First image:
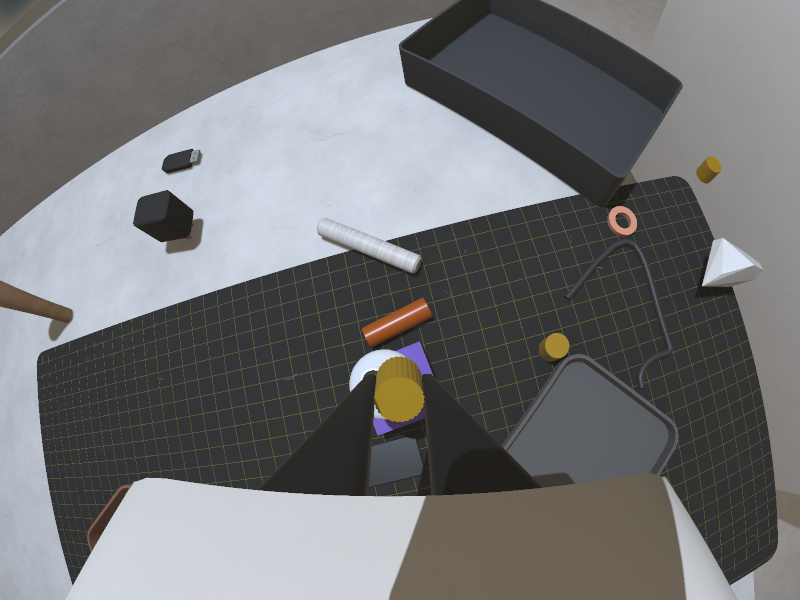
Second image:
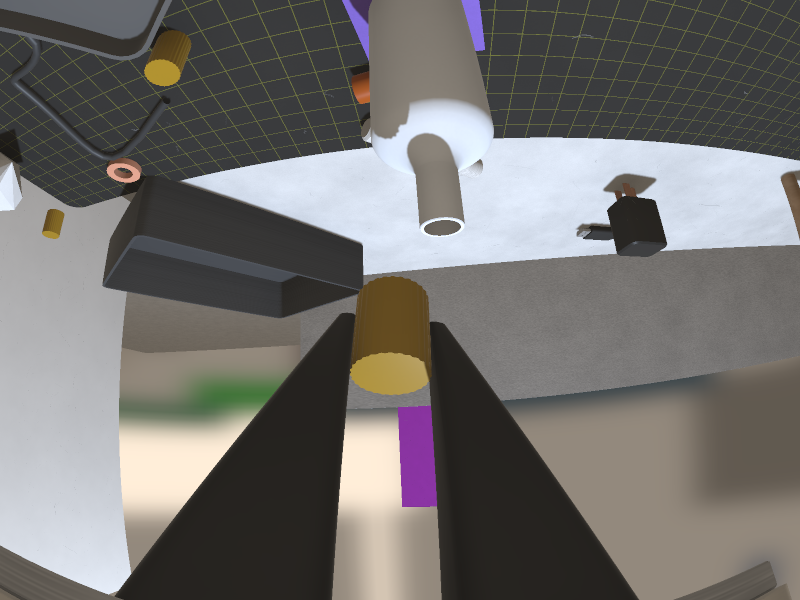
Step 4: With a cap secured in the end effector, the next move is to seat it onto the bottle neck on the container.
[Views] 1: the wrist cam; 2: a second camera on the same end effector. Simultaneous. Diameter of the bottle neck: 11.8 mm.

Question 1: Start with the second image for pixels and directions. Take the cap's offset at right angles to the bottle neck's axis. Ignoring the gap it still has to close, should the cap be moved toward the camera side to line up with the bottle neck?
No

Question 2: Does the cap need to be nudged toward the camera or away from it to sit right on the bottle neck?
Away from it

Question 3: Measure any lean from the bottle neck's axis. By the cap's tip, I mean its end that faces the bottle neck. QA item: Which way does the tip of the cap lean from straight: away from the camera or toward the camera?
The tip leans 27° away from the camera.

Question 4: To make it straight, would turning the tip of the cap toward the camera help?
Yes

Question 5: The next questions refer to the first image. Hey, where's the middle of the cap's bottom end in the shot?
(399, 377)

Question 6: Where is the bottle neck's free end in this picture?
(373, 381)

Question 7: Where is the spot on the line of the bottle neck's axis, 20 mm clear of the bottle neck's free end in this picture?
(363, 378)

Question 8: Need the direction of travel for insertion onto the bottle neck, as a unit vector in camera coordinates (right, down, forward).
[0.14, 0.22, 0.96]

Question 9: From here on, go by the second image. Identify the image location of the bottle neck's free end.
(442, 228)

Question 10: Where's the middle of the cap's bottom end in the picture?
(392, 301)

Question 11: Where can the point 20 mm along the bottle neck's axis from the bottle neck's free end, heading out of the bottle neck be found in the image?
(449, 303)

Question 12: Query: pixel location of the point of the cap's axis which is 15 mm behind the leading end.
(391, 353)

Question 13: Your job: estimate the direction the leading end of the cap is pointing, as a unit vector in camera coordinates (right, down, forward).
[0.02, -0.76, 0.65]

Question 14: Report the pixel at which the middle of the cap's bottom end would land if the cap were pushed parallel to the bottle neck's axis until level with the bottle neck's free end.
(389, 227)

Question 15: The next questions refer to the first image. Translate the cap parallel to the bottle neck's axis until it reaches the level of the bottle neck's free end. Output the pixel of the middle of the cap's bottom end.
(404, 380)

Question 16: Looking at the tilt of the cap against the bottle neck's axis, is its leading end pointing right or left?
left

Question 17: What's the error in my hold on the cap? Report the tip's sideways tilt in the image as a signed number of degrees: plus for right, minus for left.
-6°
